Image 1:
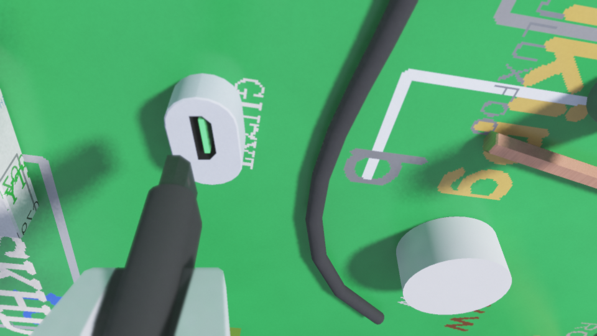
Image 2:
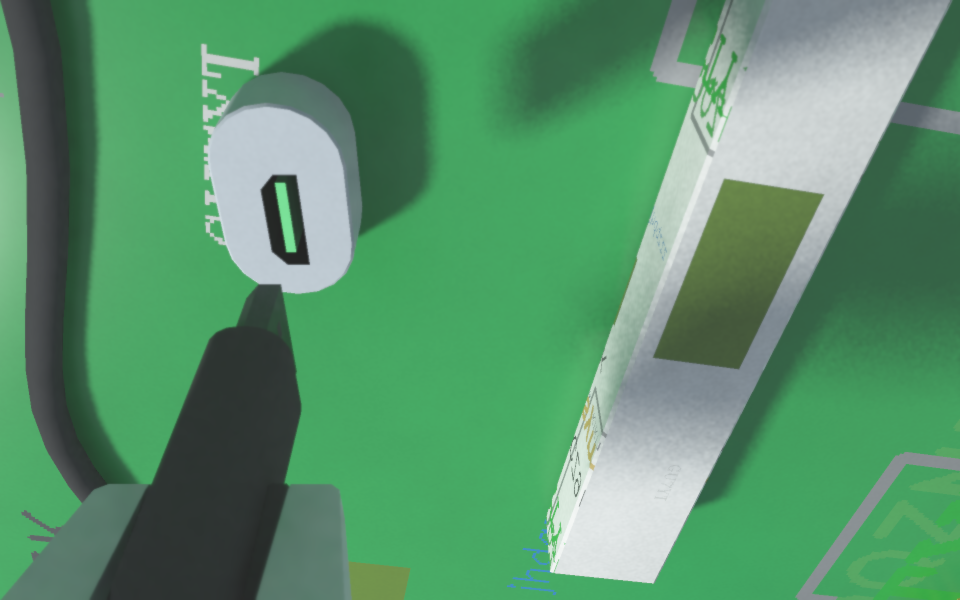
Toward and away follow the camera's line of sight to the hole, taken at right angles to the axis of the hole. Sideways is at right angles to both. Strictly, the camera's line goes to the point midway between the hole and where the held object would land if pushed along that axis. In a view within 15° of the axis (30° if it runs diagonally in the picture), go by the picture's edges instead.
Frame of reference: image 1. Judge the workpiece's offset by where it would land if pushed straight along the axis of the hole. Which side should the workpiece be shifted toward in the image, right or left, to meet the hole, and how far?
Right, 2 mm
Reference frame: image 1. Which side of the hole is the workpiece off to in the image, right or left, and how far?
Left, 2 mm
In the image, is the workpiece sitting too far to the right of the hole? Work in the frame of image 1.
No
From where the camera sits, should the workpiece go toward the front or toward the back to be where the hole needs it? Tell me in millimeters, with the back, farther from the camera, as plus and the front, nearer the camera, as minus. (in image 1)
+4 mm
